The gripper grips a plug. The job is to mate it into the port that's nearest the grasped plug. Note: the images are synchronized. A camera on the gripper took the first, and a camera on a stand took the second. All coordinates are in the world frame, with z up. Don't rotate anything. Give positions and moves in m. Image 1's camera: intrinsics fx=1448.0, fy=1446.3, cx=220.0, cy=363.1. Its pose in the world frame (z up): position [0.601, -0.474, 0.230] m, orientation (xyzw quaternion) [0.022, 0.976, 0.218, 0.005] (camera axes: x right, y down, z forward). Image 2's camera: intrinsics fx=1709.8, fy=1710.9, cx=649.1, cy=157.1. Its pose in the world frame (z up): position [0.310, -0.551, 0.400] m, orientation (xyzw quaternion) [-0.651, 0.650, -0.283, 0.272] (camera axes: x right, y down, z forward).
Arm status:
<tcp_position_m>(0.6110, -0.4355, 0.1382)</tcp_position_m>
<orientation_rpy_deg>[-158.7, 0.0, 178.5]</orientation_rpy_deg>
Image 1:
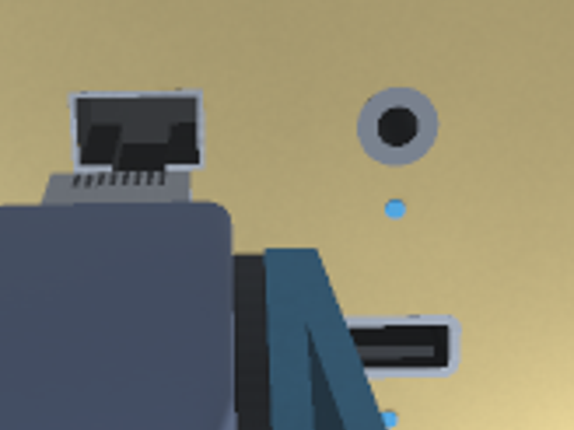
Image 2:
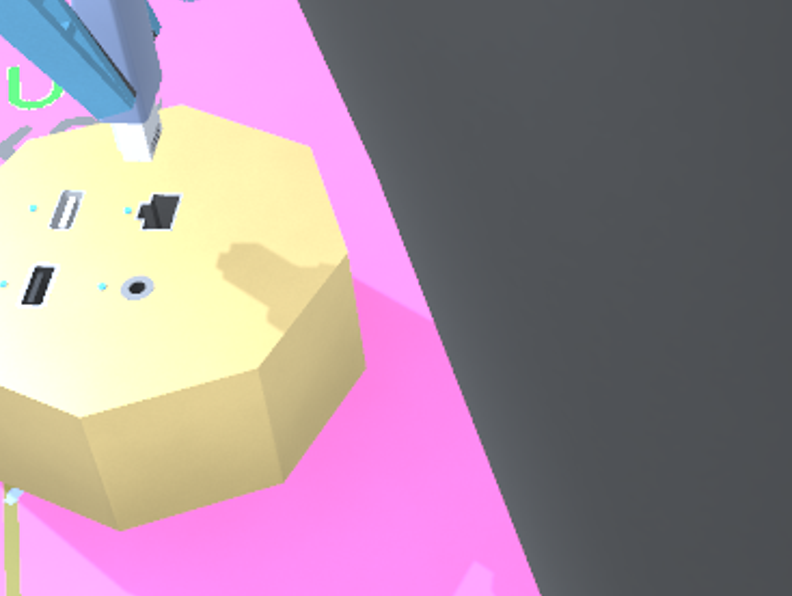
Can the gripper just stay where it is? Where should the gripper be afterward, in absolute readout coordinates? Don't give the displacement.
(0.6110, -0.4355, 0.1382)
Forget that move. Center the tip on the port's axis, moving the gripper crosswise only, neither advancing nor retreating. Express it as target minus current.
(0.0000, -0.0001, 0.0000)
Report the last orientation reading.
[-158.7, 0.0, 178.5]
